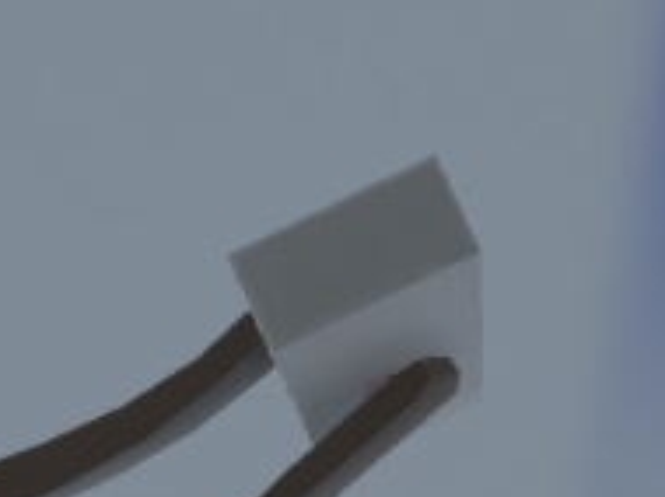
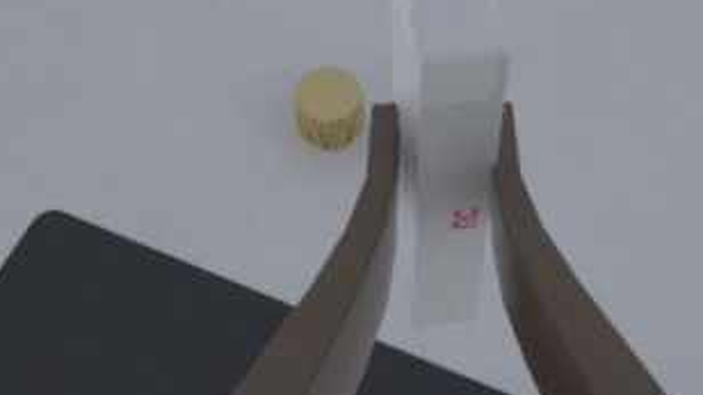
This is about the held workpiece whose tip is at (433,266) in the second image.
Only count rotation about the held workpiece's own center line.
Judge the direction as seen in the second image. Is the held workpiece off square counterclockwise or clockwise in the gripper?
Counterclockwise
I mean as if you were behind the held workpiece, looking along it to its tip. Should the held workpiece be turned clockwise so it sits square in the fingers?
Yes
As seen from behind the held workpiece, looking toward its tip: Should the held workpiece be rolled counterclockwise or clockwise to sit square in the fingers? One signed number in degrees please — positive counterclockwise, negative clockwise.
-9
